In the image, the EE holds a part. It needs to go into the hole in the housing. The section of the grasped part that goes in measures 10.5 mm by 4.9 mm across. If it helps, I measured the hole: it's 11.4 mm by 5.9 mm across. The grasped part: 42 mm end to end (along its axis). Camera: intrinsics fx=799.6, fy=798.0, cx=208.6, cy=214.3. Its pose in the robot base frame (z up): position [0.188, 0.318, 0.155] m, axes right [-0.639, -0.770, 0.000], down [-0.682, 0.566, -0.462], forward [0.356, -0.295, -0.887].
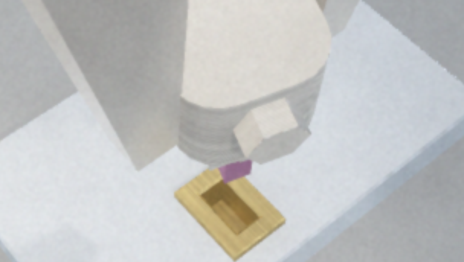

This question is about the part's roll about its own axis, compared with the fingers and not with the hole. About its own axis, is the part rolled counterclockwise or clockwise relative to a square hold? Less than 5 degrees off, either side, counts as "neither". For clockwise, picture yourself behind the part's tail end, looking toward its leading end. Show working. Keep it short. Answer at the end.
Across its leading end, its midline runs from [214, 159] to [238, 150]
Square in the fingers, that would run from [216, 162] to [236, 147]
So it's rolled about 18° clockwise
So: clockwise

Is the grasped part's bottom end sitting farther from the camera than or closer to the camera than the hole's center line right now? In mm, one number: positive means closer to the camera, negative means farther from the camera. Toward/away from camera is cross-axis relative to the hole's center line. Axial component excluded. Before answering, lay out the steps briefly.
Leading end at [226, 154], hole at [229, 204]
Gap along the axis ≈ 20.3 mm
Pushed straight in, it lands at [224, 208]
Its miss has a component of 4.1 px closer to the camera
Scale that way ≈ 4.4 px/mm
Offset = 4.1 / 4.4 = 0.9 mm
So: +0.9

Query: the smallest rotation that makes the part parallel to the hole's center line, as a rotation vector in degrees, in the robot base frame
[5, 5, 0]

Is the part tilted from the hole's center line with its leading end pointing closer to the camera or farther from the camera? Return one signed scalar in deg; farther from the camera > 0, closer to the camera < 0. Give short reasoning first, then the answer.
Leading end at [226, 154]
30 mm back along its center line: [230, 66]
If it were straight, that would be at [230, 44]
The difference has a component of 20.4 px closer to the camera
At about 5.55 px/mm, that's 20.4 / 5.55 = 3.7 mm
Its tail end leans asin(3.7 / 30) = 7° that way, so its leading end points farther from the camera
So: +7

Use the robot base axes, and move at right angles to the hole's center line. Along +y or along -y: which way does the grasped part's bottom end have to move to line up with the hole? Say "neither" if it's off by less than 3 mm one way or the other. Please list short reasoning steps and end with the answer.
Move right ≈ 1.0 mm, along [-0.67, -0.74, 0.00]
Move farther from the camera ≈ 0.9 mm, along [0.74, -0.67, 0.00]
y: 1.0 × -0.74 + 0.9 × -0.67 = -1.3 mm
So: neither

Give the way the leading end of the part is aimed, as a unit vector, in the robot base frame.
[0.09, -0.08, -0.99]

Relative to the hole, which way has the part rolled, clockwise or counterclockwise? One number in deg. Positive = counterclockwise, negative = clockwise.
-18

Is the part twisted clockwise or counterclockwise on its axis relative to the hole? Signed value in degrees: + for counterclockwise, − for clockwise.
-18

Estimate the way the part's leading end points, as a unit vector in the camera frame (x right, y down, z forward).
[0.00, 0.35, 0.94]
